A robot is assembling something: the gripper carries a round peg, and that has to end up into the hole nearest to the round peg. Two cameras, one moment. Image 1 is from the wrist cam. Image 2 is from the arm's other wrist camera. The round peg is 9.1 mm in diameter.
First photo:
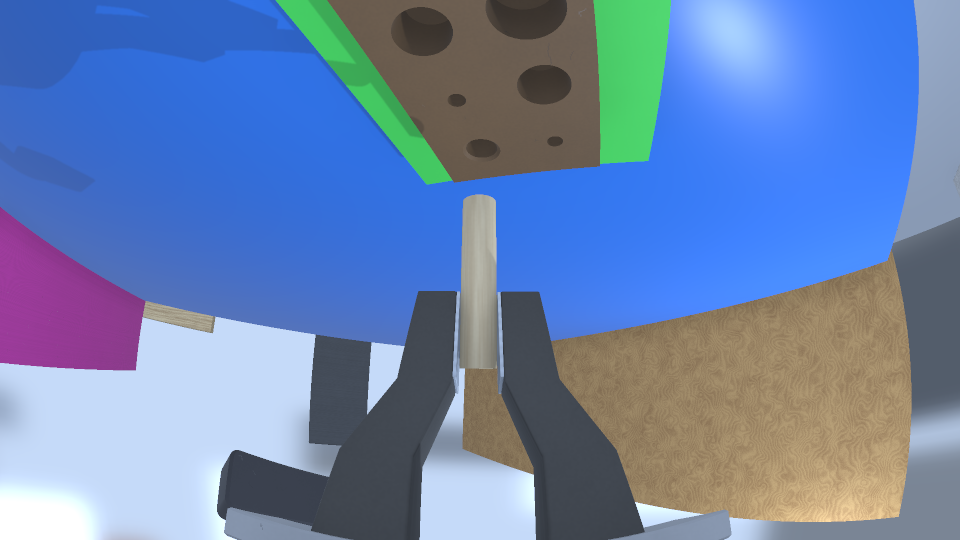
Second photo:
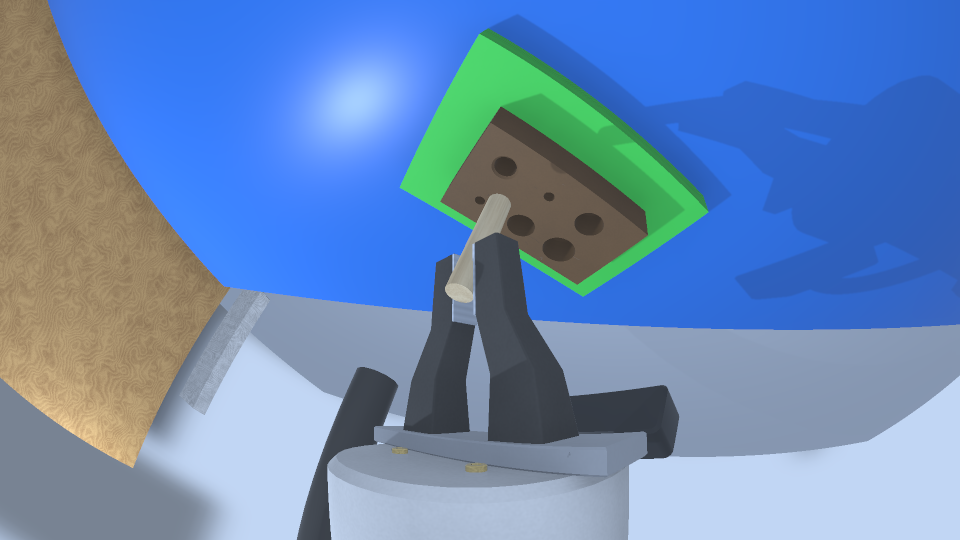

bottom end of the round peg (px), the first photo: (479,202)
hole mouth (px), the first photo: (481,150)
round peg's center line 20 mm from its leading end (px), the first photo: (478,271)
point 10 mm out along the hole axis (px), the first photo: (480,176)
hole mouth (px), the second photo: (504,167)
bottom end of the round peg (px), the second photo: (499,203)
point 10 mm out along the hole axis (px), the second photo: (499,180)
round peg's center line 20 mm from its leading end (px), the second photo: (483,238)
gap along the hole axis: 21.1 mm
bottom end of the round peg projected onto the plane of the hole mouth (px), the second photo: (510,173)
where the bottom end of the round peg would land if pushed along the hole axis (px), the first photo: (481,143)
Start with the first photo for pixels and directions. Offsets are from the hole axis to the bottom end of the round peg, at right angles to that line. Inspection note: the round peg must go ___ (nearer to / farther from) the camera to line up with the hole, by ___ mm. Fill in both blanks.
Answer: Farther from, 3.6 mm
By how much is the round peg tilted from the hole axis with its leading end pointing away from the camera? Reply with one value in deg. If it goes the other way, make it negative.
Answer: -2
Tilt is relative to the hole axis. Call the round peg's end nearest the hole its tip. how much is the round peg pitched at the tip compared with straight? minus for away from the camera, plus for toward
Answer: +2°
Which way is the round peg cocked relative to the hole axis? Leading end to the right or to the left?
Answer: left
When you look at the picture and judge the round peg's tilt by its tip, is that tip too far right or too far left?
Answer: The tip is too far left.
